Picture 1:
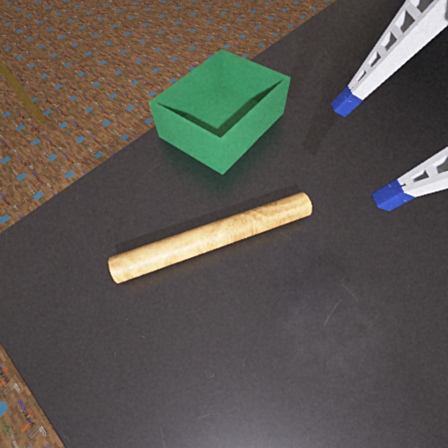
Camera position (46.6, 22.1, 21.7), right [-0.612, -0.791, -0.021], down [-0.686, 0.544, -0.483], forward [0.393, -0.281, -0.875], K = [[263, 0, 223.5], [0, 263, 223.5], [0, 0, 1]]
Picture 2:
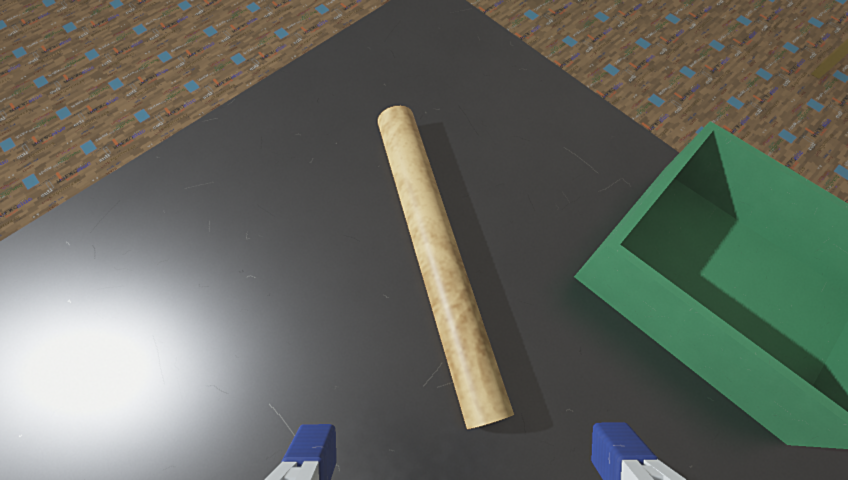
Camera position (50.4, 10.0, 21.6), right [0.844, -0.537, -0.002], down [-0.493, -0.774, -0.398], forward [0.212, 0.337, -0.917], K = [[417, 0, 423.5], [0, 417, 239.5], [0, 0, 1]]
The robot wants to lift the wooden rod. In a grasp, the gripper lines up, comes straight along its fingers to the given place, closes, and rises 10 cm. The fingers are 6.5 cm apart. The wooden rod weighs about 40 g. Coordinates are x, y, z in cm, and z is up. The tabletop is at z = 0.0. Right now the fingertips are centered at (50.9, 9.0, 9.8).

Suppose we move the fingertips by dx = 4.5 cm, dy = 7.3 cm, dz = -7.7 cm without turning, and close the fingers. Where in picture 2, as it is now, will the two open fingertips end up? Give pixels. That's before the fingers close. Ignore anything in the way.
(378, 248) and (506, 247)

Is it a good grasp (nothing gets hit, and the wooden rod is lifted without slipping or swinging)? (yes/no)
no
